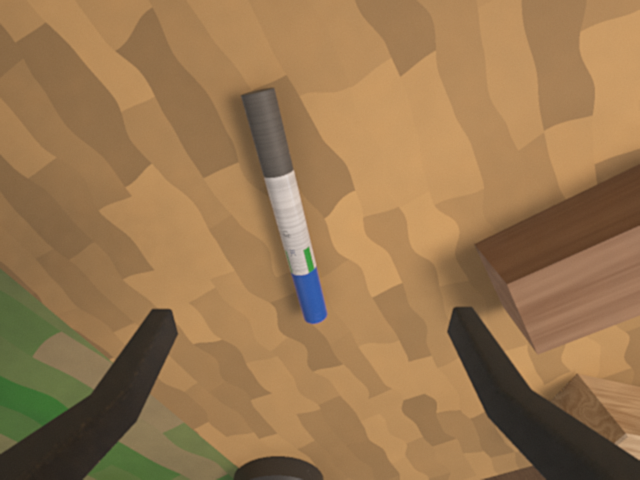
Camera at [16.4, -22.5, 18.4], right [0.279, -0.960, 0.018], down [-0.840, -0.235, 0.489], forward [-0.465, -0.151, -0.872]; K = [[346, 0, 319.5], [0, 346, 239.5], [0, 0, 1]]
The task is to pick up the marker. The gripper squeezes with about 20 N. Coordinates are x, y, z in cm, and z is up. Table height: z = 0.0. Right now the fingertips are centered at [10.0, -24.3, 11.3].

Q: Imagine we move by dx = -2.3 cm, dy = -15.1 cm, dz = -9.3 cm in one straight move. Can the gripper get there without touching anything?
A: No.

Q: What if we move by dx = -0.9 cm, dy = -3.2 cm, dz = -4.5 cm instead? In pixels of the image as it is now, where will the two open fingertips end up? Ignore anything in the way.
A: [290, 276] and [472, 276]

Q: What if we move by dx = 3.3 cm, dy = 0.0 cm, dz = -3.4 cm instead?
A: [222, 169] and [460, 169]
